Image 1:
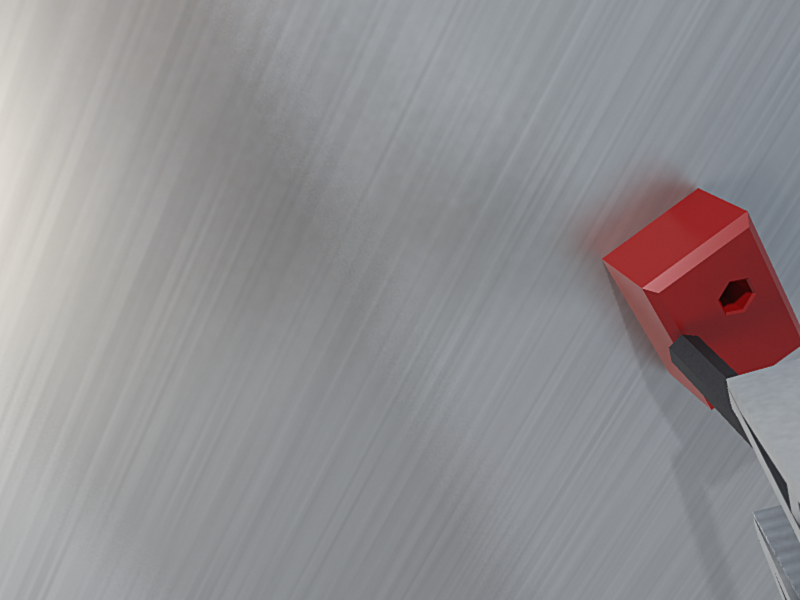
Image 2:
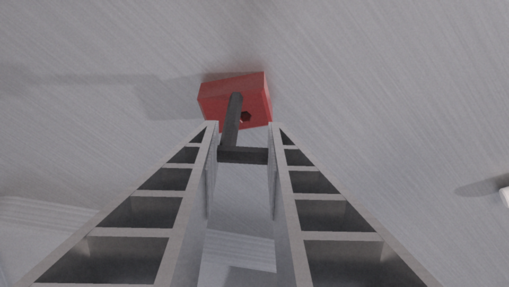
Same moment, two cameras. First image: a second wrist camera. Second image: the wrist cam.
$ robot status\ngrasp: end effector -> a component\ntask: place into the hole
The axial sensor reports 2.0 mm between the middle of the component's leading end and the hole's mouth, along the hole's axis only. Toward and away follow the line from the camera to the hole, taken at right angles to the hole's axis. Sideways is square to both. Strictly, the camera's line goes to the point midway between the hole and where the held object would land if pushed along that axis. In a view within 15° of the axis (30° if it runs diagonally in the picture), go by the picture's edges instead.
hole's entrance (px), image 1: (737, 296)
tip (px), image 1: (683, 347)
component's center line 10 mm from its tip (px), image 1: (712, 376)
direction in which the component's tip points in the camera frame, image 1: [-0.19, -0.45, 0.88]
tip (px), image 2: (236, 96)
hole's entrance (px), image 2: (244, 116)
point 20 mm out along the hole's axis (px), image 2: (242, 142)
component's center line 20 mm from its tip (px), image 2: (232, 119)
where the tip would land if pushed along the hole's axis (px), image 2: (236, 94)
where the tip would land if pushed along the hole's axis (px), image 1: (677, 342)

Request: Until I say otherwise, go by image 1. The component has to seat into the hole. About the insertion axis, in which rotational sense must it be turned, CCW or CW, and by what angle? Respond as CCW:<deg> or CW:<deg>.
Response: CCW:14

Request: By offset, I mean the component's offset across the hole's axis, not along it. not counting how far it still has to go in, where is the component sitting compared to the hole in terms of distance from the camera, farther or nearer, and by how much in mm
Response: nearer, 4.2 mm

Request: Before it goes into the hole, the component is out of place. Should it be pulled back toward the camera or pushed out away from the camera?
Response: Pushed out

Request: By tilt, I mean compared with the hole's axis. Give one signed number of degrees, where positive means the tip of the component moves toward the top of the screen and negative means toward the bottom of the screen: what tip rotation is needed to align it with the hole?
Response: -5

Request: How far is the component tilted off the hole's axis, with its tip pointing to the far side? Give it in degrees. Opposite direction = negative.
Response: 1

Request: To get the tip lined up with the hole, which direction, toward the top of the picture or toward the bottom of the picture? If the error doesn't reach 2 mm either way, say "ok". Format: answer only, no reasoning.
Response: up

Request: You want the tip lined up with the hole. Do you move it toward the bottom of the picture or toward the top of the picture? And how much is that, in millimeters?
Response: 12.8 mm up

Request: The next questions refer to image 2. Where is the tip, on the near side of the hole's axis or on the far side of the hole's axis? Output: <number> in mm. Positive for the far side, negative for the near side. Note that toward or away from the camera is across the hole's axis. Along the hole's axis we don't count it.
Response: -12.6

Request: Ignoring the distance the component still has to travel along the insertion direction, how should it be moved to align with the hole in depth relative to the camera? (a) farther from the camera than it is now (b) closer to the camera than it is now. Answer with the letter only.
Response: a

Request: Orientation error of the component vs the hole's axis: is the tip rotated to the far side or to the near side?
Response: far side

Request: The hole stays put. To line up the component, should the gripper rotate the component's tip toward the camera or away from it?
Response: Rotate the tip 4° toward the camera.
